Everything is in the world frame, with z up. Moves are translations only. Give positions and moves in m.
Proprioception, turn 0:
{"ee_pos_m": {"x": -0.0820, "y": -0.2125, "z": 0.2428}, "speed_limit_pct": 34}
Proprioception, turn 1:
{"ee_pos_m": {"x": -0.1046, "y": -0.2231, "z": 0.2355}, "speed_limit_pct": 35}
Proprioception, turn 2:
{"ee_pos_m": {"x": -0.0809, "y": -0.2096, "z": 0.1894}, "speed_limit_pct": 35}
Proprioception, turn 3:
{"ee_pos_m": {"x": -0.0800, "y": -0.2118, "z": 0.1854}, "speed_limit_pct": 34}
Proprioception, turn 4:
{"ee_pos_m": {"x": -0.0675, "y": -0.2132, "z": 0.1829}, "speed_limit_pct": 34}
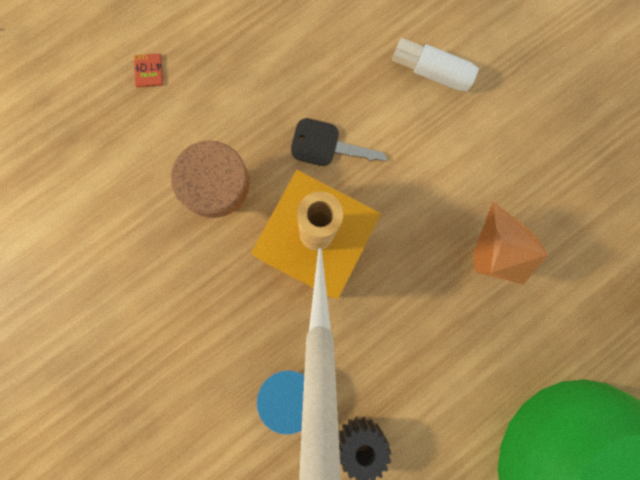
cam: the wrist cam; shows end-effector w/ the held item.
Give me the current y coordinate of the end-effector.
-0.2132
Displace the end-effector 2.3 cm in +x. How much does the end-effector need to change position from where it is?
{"x": 0.0230, "y": 0.0000, "z": 0.0000}
